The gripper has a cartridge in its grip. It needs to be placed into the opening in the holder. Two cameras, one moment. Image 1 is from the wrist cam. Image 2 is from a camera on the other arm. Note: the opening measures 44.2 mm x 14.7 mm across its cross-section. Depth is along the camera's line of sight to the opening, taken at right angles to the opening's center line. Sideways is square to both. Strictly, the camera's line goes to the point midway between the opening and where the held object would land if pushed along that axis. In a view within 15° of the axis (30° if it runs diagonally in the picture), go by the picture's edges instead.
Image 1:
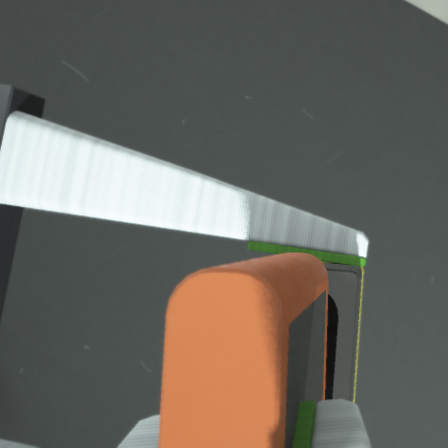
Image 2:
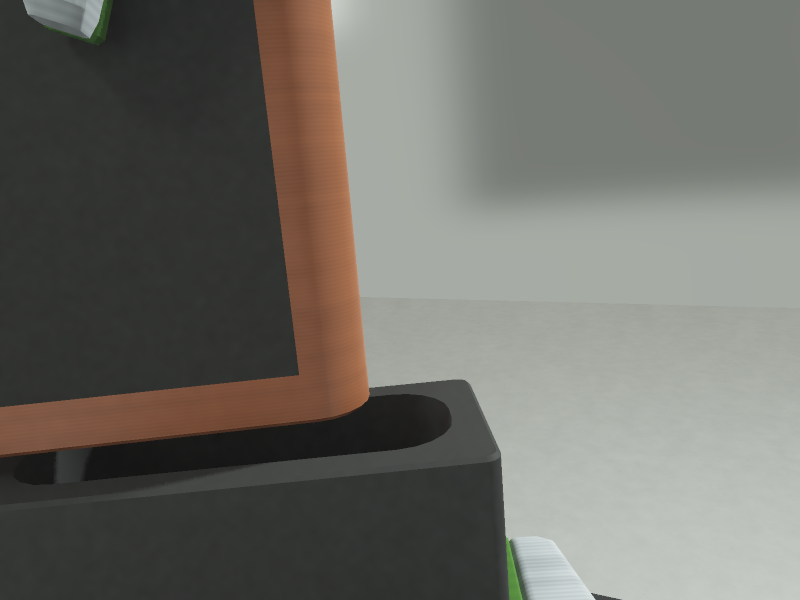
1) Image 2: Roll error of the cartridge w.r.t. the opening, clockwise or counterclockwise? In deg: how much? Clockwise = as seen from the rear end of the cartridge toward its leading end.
3° counterclockwise
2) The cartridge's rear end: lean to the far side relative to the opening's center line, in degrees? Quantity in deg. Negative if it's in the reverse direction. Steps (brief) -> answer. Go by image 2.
Leading end at (164, 416)
30 mm back along its center line: (112, 114)
If it were straight, that would be at (111, 114)
The difference has a component of 0.3 px to the near side
At about 1.36 px/mm, that's 0.3 / 1.36 = 0.2 mm
Its rear end leans asin(0.2 / 30) = 0° that way
=> 0
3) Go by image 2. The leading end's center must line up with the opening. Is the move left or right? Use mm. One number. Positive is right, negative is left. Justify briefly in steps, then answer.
Leading end at (164, 416), opening at (240, 434)
Gap along the axis ≈ 2.9 mm
Pushed straight in, it lands at (169, 443)
Its miss has a component of 71.8 px left
Scale that way ≈ 10.14 px/mm
Offset = 71.8 / 10.14 = 7.1 mm
=> +7.1
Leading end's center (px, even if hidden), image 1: (292, 364)
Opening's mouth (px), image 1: (294, 400)
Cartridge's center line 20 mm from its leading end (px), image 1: (273, 391)
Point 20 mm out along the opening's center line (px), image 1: (276, 433)
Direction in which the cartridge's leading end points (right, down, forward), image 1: [0.07, 0.12, 0.99]
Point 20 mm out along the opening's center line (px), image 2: (212, 244)
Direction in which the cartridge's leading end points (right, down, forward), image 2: [0.08, 0.97, 0.22]
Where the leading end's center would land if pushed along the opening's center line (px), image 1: (295, 361)
